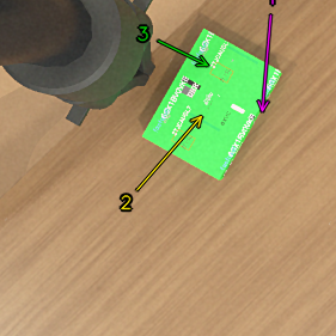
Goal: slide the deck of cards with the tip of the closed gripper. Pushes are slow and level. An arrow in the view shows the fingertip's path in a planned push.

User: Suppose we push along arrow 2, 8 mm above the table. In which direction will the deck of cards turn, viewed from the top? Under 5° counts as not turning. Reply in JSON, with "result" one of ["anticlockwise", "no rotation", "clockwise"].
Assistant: {"result": "no rotation"}
